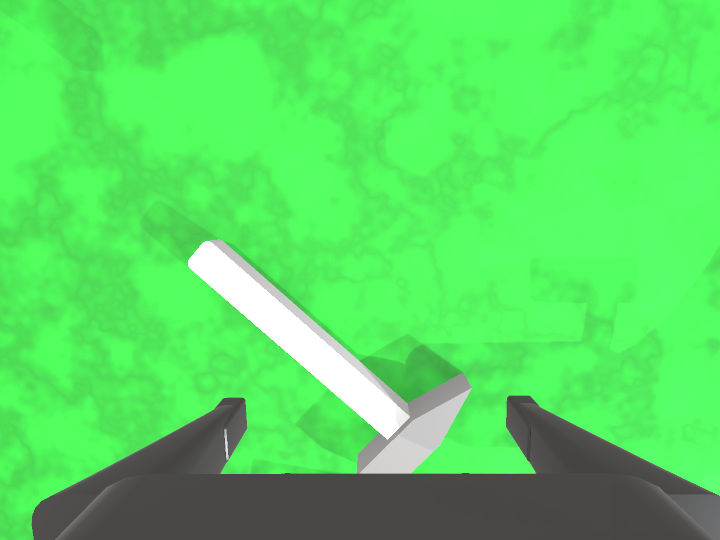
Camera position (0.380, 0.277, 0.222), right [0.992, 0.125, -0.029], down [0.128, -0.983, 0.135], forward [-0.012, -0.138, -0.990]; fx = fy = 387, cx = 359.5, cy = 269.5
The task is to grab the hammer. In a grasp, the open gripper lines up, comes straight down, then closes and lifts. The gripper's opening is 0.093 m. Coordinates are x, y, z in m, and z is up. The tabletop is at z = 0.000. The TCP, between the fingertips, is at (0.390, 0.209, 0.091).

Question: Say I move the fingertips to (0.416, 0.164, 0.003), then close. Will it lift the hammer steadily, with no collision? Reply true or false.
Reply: true

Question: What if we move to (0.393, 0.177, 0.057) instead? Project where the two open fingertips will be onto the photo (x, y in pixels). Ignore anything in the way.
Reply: (269, 439) and (472, 438)

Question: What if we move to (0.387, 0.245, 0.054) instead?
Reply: (272, 293) and (483, 290)

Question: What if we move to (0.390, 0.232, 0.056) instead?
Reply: (276, 323) and (487, 320)

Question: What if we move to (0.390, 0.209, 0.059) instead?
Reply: (270, 377) and (480, 375)

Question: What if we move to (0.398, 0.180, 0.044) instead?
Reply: (287, 420) and (476, 419)

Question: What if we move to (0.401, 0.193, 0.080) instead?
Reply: (280, 440) and (517, 439)

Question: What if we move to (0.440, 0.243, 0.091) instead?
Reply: (394, 340) and (667, 337)

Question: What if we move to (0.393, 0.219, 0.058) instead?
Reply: (278, 355) and (490, 352)
